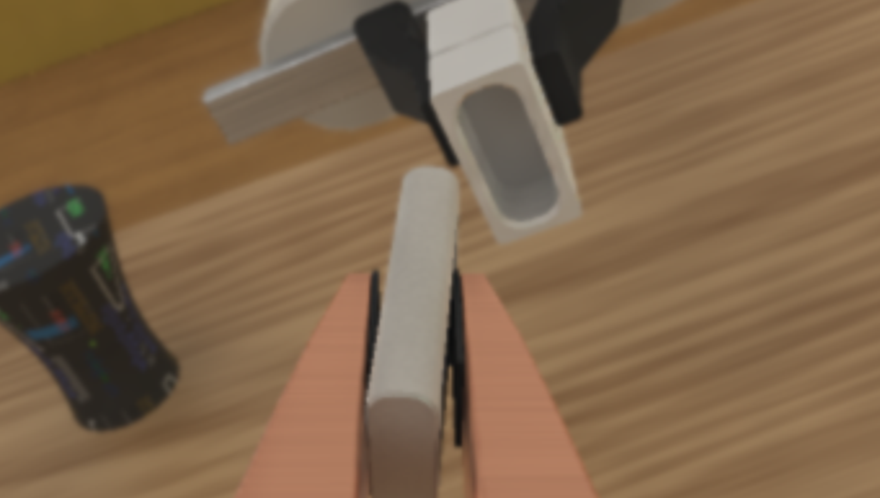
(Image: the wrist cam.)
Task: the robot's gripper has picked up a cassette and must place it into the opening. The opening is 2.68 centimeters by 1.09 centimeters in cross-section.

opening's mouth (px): (509, 159)
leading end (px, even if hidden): (430, 235)
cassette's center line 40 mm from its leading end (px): (404, 447)
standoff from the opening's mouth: 26.5 mm
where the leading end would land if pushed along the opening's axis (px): (427, 142)
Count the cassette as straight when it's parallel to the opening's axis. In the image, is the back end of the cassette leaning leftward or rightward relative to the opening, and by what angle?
Leftward, 6°
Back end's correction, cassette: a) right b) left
a
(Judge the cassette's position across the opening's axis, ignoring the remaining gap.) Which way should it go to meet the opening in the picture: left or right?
Right
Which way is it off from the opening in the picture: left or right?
Left
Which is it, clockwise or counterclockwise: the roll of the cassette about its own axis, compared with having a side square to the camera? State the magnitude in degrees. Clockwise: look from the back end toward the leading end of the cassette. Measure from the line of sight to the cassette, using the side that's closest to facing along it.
counterclockwise, 5 degrees
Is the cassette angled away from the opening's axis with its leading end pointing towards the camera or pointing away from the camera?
towards
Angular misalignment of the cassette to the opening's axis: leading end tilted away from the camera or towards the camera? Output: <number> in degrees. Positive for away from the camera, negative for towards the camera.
-2
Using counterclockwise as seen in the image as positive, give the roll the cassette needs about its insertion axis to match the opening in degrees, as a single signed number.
24
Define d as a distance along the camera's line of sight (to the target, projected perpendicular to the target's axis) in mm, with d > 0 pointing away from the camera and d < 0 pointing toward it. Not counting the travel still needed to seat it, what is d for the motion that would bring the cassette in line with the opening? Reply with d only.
4.9
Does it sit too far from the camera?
No.
